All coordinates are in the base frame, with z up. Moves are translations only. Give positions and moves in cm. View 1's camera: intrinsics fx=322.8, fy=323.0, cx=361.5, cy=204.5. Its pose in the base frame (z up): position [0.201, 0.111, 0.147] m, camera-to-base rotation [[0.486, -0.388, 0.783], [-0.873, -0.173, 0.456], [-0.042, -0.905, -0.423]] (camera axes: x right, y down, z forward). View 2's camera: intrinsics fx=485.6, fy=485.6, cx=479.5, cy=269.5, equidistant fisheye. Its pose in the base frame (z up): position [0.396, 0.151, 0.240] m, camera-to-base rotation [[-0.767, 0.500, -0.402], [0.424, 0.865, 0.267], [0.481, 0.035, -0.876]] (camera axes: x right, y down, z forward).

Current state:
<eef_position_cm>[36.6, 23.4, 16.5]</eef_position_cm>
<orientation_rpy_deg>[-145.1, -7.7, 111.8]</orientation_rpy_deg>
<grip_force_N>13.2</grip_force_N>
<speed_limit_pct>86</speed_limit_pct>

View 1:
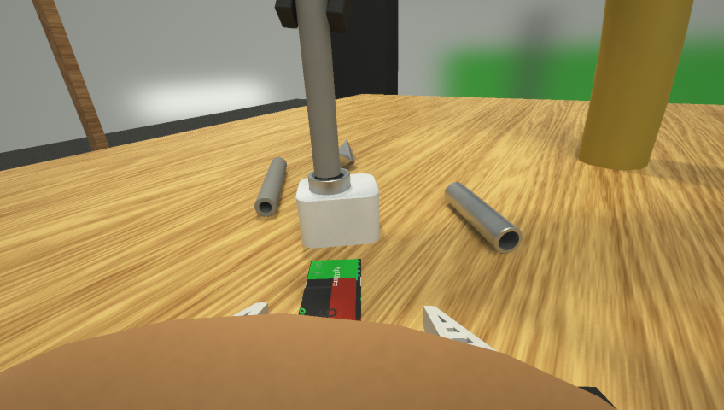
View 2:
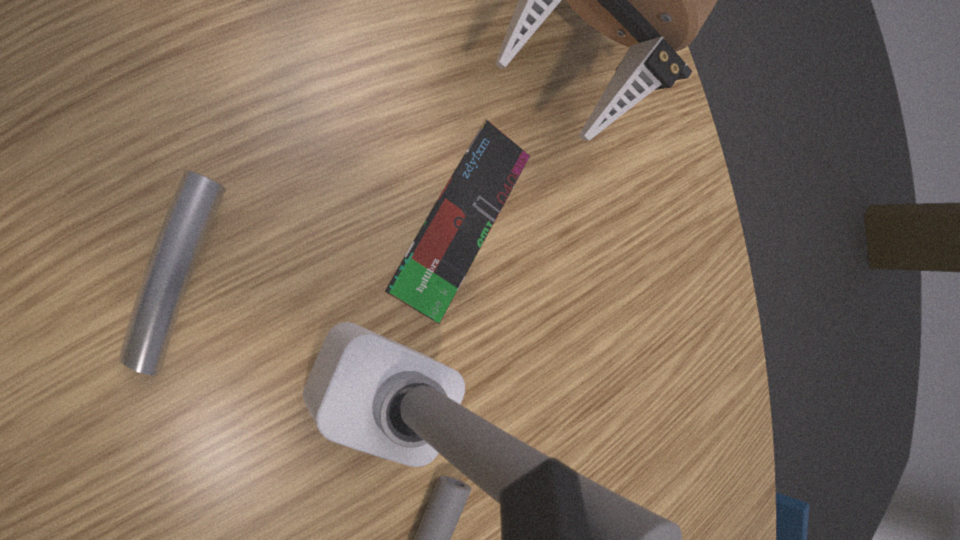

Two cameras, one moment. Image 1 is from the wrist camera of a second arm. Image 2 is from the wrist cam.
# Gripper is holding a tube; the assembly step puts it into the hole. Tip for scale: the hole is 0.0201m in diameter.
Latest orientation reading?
[-145.1, -7.7, 111.8]
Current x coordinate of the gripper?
36.6
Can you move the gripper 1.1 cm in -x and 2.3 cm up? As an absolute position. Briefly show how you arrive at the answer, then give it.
Now at [36.6, 23.4, 16.5]
Move by [-1.1, 0.0, 2.3]
x: 36.6 - 1.1 = 35.5
y: 23.4 + 0.0 = 23.4
z: 16.5 + 2.3 = 18.8
=> [35.5, 23.4, 18.8]
